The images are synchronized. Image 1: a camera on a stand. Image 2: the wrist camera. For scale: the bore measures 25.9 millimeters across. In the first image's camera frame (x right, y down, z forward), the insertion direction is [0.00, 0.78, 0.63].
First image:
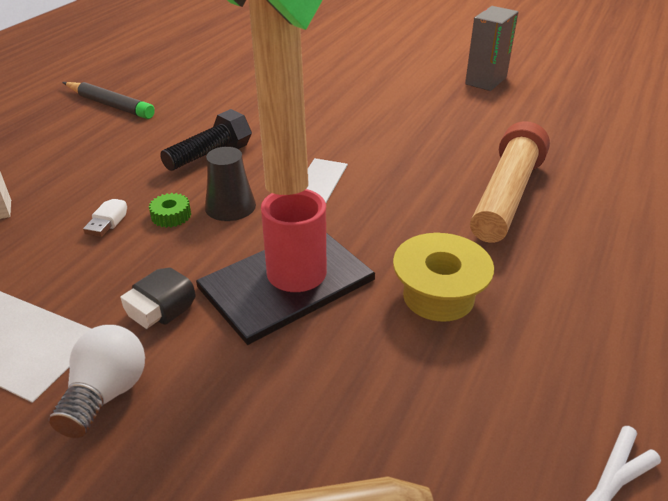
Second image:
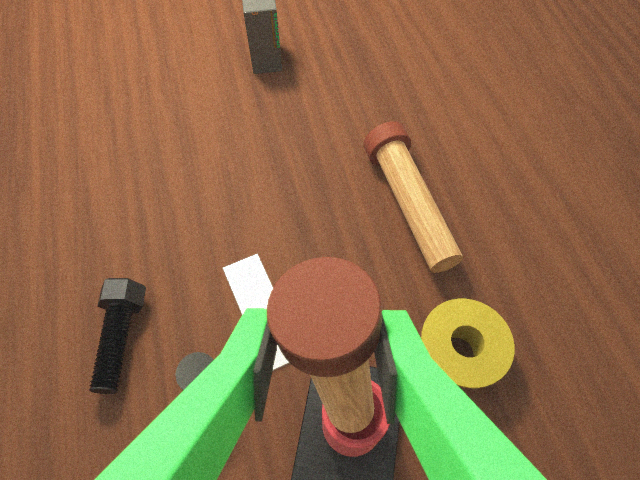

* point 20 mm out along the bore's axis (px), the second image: (359, 403)
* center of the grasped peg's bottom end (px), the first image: (287, 185)
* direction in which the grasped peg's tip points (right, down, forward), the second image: [0.13, 0.53, 0.84]
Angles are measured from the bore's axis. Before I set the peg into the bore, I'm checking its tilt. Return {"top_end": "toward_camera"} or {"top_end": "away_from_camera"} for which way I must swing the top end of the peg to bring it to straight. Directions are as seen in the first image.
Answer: {"top_end": "toward_camera"}
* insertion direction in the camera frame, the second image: [0.02, 0.46, 0.89]
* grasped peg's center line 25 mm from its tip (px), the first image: (283, 138)
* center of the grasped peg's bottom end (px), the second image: (350, 408)
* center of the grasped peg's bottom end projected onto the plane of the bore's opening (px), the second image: (349, 412)
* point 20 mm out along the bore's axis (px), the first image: (291, 172)
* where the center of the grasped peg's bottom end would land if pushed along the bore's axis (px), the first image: (287, 202)
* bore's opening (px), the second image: (356, 411)
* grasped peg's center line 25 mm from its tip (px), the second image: (346, 392)
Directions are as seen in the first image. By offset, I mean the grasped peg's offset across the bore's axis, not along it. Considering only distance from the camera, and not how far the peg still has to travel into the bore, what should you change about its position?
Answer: Move it closer to the camera
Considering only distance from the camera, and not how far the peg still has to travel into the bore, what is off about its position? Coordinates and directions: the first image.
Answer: It is too far from the camera
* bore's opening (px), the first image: (293, 205)
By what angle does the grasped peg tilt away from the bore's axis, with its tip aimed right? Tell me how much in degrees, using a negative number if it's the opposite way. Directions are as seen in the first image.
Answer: 1
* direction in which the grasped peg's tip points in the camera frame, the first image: [0.03, 0.86, 0.51]
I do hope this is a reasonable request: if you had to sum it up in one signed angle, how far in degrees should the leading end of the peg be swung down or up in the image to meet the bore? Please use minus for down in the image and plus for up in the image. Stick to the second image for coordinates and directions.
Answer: +5°
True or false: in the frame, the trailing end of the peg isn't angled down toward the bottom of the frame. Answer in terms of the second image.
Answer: True
